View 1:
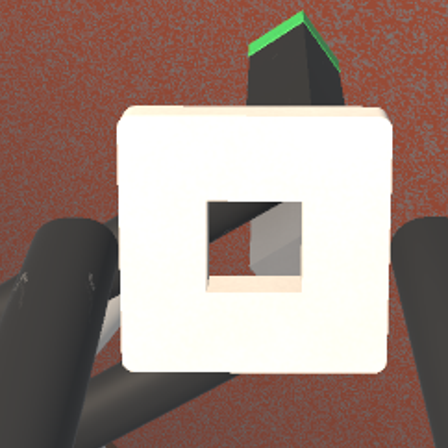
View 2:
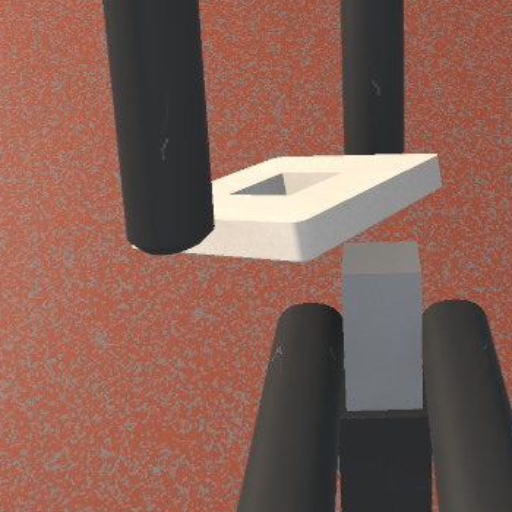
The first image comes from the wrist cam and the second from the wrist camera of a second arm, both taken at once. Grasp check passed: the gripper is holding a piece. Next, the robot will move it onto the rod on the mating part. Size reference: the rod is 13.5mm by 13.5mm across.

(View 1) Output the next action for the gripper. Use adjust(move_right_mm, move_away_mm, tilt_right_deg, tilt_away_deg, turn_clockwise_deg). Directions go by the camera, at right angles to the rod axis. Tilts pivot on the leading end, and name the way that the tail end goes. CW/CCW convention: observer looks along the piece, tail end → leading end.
adjust(8.0, 13.0, 0, 9, -35)
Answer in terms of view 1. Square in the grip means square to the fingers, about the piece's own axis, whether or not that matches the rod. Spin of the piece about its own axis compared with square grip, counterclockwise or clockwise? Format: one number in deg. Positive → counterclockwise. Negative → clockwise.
0
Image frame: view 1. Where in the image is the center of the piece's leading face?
(255, 232)
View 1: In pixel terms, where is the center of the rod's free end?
(306, 275)
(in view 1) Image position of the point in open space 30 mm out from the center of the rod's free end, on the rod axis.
(313, 400)
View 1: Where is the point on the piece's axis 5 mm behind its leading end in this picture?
(254, 244)
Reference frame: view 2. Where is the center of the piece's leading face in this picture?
(292, 216)
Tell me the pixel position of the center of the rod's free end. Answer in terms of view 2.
(380, 257)
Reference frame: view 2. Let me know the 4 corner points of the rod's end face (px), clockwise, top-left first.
(343, 243), (416, 241), (421, 272), (341, 274)
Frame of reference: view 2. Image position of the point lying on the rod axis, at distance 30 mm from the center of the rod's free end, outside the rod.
(376, 89)
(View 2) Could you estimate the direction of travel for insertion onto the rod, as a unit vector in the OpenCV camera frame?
[0.02, 0.96, 0.27]
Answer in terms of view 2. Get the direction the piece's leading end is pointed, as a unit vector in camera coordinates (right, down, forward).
[0.16, 0.97, 0.18]
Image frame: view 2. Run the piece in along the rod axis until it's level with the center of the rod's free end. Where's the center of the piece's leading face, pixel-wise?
(294, 258)
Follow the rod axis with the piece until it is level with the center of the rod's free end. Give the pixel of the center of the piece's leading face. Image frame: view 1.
(256, 206)
